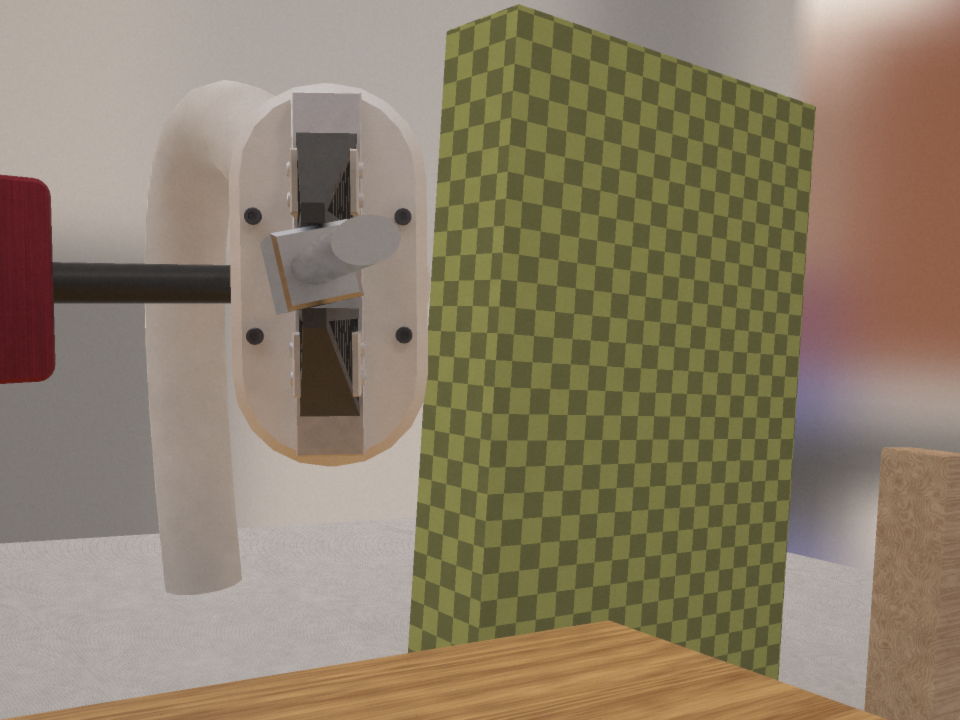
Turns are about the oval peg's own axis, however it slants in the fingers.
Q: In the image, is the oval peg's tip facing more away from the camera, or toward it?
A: toward
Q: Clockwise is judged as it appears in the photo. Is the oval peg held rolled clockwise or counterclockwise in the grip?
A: counterclockwise
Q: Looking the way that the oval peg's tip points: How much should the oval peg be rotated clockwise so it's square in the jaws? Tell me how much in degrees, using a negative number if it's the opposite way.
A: -12
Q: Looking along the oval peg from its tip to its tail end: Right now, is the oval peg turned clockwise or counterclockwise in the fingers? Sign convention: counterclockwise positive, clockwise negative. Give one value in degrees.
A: +12
